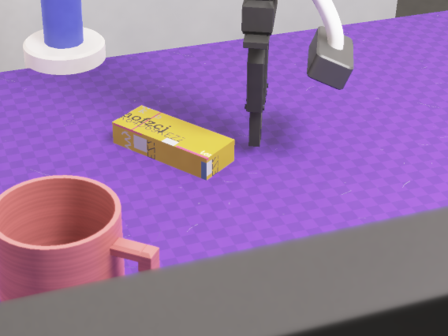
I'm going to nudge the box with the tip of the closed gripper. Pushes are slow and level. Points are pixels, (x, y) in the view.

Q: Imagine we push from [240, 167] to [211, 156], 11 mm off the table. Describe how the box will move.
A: It slides along with almost no turn.

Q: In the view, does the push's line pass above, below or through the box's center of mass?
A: Through it

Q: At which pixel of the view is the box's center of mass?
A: [172, 141]

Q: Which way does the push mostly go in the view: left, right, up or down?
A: left
